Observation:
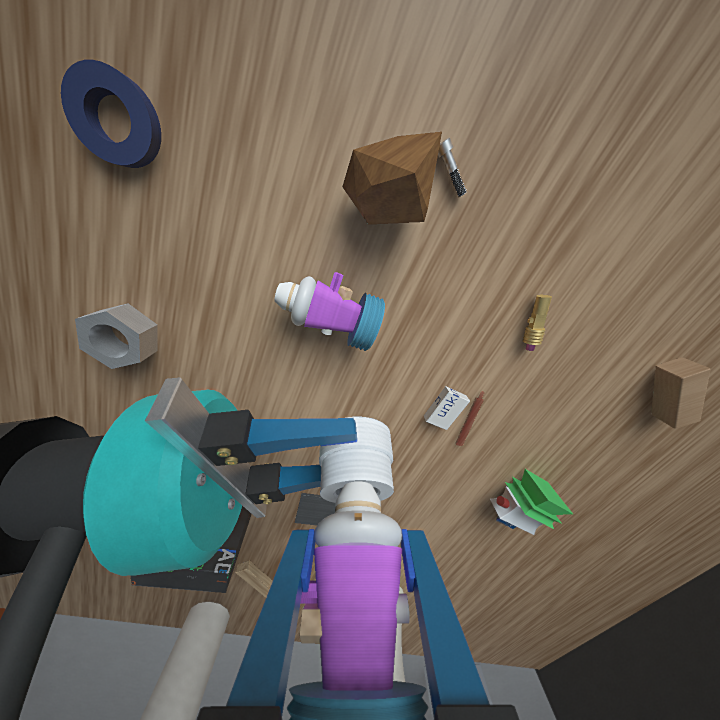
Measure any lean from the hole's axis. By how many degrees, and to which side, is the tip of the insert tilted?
1.8° to the right
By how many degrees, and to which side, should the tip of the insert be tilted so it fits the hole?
1.8° to the left
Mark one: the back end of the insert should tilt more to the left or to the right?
right
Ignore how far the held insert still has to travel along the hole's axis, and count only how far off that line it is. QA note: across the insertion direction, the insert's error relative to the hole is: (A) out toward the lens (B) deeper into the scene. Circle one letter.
A
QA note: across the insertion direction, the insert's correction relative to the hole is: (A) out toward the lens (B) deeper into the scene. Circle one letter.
B
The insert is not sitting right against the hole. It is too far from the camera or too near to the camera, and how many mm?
Too near to the camera, by 10.8 mm.
